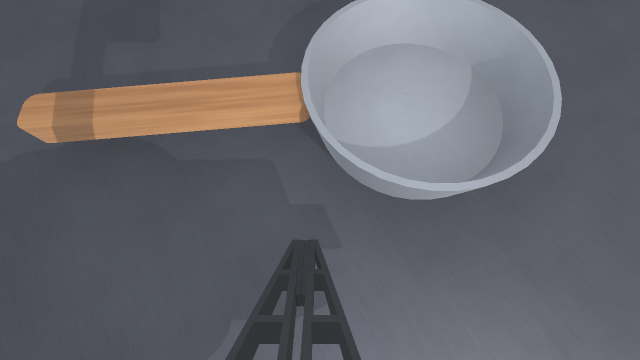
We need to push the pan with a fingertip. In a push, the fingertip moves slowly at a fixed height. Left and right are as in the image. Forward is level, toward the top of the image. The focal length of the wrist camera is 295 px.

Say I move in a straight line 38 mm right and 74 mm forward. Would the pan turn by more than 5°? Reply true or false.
false
